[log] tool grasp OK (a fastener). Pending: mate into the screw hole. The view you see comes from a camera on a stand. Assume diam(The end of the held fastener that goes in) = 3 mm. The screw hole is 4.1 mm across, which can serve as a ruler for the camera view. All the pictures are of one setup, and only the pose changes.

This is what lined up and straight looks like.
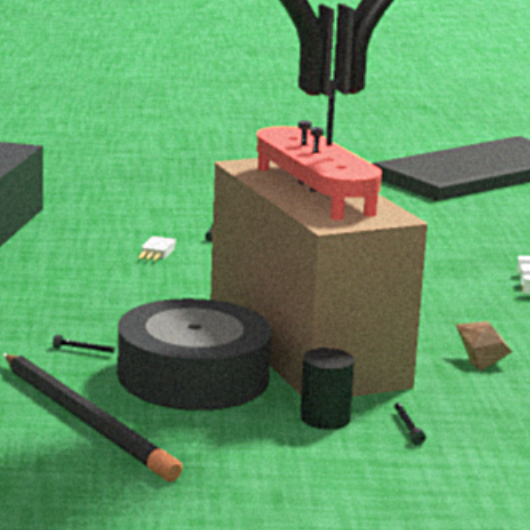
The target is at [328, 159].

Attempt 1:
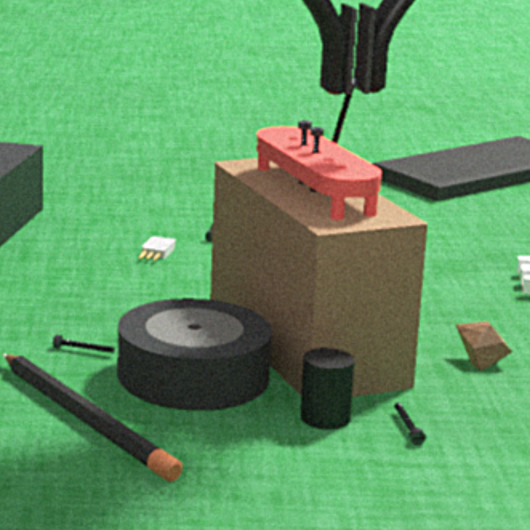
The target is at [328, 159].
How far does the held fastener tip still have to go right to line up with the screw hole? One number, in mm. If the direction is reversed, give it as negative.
-2.0
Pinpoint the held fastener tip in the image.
[334, 142]

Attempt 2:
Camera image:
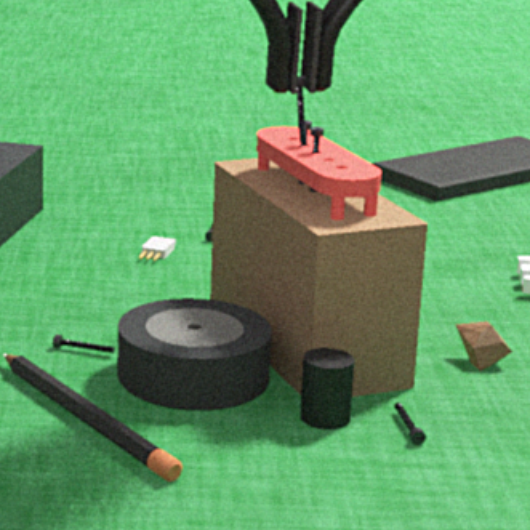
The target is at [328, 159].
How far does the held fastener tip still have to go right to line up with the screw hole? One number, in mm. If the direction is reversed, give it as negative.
+10.0
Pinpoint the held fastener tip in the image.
[302, 142]

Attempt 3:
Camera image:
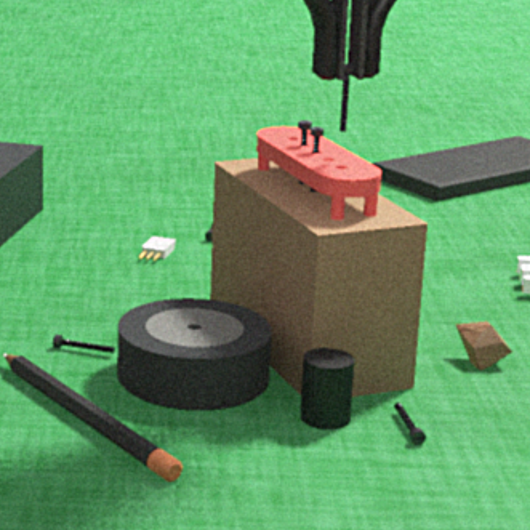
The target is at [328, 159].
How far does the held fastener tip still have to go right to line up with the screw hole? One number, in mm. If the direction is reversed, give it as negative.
-5.0
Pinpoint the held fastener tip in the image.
[342, 131]

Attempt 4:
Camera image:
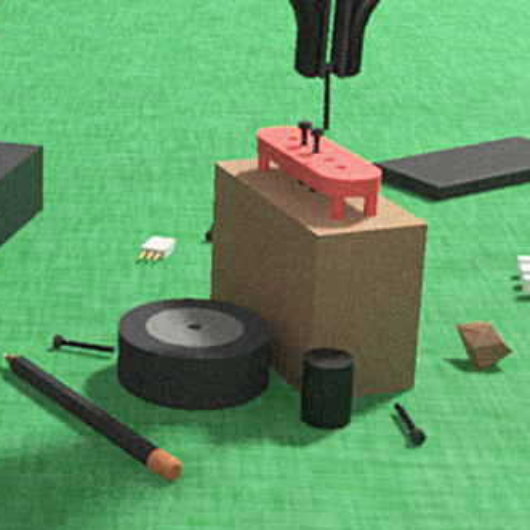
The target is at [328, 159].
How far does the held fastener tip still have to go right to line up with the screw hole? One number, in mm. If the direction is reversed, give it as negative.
+1.5
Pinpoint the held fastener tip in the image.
[325, 130]

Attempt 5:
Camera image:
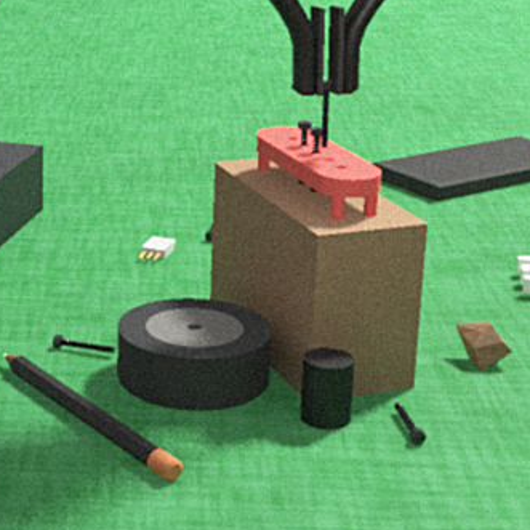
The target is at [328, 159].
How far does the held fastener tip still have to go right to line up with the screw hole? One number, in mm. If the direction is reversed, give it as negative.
+1.6
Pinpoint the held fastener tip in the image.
[324, 147]

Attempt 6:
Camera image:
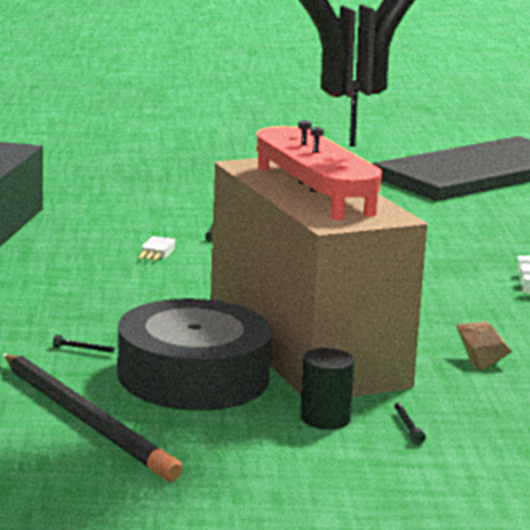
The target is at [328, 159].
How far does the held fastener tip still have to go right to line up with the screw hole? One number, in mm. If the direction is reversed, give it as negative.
-9.0
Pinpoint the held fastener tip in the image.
[352, 146]

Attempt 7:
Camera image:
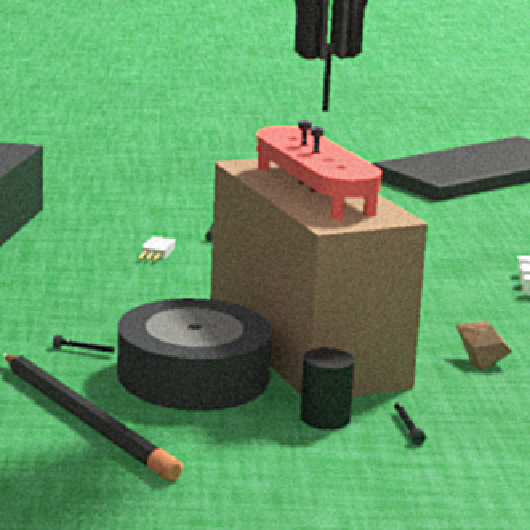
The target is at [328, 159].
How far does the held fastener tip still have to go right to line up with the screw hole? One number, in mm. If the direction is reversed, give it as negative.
+2.1
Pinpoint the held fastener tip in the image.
[325, 111]
